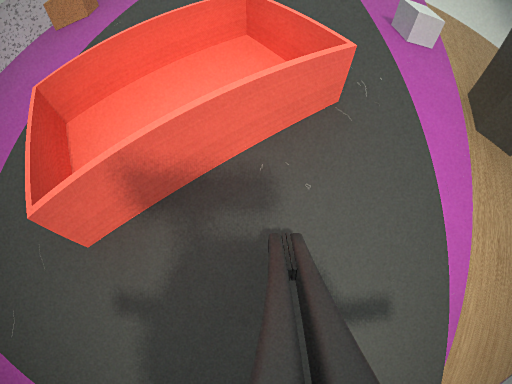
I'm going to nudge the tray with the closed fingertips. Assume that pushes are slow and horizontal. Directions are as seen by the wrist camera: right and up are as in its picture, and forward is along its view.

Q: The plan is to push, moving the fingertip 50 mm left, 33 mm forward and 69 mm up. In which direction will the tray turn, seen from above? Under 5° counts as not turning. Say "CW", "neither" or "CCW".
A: neither
